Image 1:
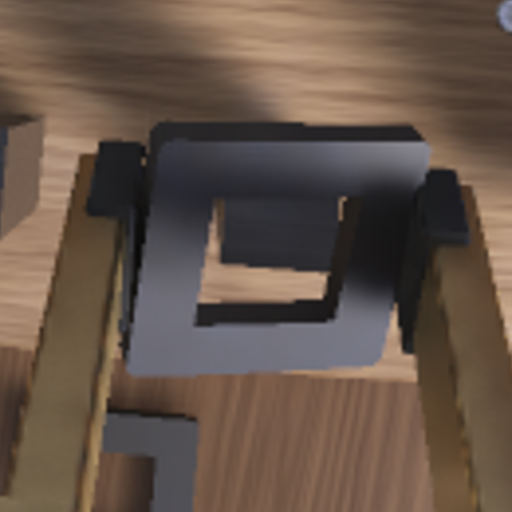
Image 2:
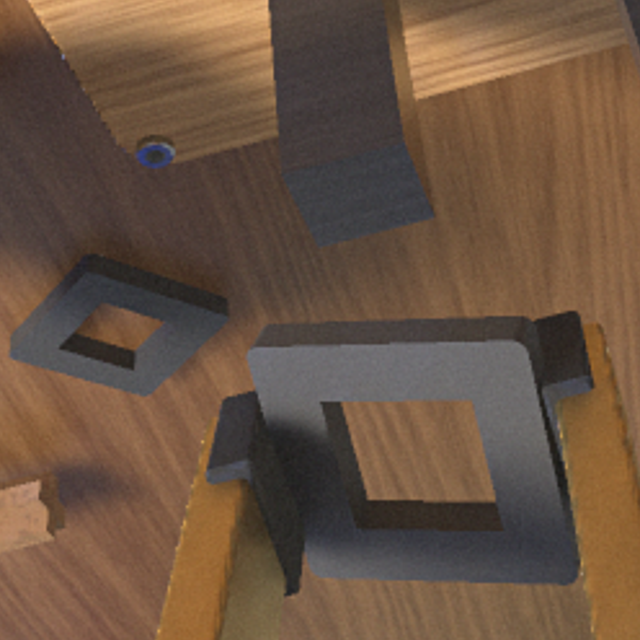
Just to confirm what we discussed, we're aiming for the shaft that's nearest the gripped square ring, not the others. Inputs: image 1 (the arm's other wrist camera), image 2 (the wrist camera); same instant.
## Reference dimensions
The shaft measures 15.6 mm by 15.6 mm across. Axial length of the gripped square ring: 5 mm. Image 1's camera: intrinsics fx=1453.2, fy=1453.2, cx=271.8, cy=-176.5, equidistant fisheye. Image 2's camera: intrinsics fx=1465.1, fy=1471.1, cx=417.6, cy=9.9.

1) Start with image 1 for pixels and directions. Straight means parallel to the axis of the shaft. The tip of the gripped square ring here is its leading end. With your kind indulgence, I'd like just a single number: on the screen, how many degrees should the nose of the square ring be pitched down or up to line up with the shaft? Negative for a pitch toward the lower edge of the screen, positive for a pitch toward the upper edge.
-26°
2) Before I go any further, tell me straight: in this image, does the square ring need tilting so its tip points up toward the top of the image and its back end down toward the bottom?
No
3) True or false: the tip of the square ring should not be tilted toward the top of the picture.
True
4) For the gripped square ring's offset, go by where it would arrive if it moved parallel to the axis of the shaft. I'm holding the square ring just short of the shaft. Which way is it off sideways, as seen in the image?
Left.
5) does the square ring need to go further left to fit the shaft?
no
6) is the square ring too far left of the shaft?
yes
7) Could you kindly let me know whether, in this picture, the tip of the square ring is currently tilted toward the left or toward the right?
The tip is tilted toward the left.
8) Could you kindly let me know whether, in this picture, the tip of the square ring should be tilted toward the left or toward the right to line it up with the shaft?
The tip should be tilted toward the right.
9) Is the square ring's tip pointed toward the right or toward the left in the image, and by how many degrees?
Toward the left, 14°
